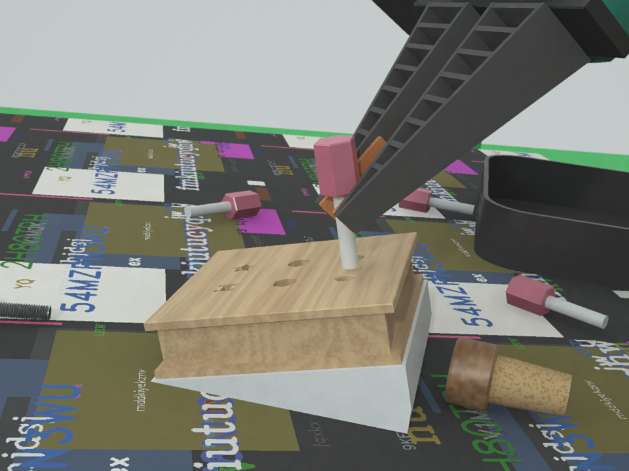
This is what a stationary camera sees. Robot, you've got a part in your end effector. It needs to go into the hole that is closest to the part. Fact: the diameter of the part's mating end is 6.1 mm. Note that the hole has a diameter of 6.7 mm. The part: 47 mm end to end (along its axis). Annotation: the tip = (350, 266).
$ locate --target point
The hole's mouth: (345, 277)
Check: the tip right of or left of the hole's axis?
Right
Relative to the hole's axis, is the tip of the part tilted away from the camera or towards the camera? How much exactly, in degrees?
2.8° away
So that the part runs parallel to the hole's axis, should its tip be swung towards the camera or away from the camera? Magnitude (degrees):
2.8° towards
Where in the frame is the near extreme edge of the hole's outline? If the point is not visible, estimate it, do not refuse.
(345, 280)
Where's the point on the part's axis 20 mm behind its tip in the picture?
(343, 213)
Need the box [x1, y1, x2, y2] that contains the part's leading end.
[342, 263, 359, 269]
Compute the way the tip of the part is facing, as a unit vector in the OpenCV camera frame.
[0.14, 0.94, 0.30]
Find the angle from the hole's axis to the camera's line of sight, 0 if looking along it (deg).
72.5
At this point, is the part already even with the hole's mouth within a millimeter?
No
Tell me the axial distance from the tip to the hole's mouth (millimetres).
3.6
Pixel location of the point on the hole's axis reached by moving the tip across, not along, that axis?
(344, 268)
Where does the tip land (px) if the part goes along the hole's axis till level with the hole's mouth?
(352, 275)
